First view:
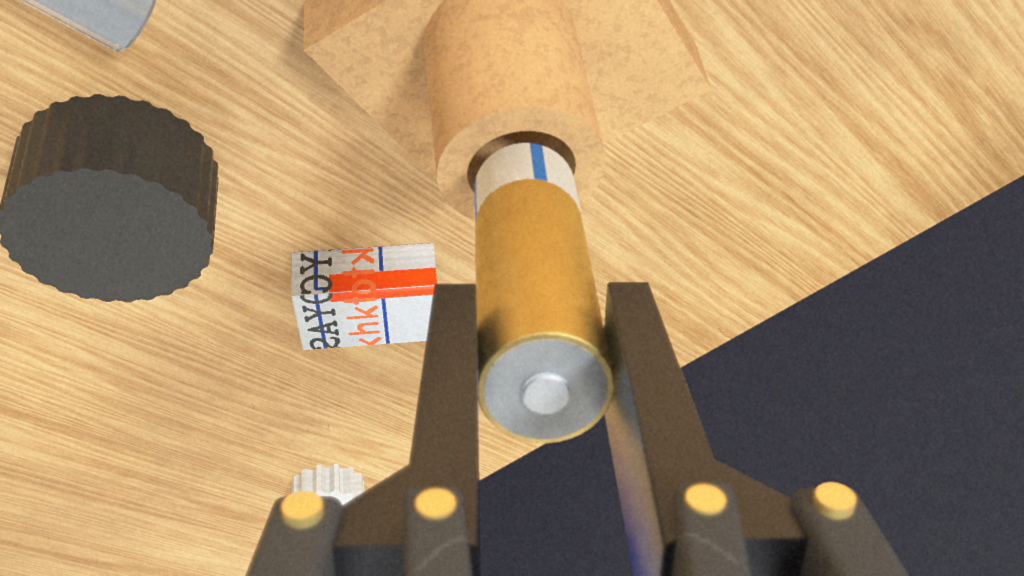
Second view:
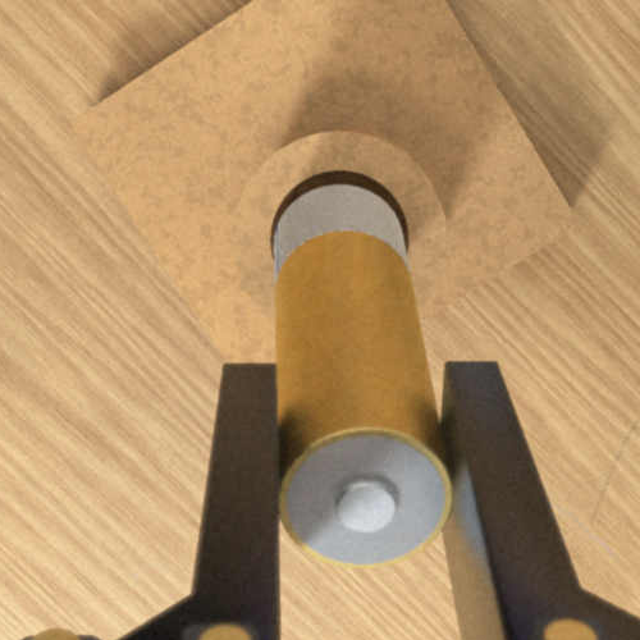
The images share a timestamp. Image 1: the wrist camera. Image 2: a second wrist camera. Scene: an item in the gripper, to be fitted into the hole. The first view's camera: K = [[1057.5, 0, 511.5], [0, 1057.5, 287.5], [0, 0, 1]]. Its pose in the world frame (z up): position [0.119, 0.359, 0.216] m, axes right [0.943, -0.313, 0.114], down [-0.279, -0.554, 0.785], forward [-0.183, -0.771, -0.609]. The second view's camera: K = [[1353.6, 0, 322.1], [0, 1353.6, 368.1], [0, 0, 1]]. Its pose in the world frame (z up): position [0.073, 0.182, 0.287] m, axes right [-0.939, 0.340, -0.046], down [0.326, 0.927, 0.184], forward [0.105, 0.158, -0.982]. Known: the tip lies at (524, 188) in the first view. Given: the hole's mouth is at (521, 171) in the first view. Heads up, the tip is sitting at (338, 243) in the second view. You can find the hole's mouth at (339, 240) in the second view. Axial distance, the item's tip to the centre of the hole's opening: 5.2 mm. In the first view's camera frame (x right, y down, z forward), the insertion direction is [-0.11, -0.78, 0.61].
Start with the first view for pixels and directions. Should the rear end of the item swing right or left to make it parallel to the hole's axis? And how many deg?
Right, 1.5°

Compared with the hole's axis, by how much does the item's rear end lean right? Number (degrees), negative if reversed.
-1.5

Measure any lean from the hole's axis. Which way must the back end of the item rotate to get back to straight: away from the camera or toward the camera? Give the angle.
Away from the camera, 21.2°

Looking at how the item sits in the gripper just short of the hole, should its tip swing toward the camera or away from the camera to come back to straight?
Its tip should swing 21.2° toward the camera.
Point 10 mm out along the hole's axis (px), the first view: (527, 205)
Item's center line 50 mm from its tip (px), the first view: (538, 319)
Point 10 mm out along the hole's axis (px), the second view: (337, 246)
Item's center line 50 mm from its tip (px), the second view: (356, 410)
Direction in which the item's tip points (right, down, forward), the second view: [-0.04, -0.52, 0.85]
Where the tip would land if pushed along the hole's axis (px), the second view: (339, 240)
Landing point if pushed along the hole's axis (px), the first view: (521, 171)

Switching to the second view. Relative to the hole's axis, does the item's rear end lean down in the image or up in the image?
Down

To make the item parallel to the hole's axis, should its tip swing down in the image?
Yes
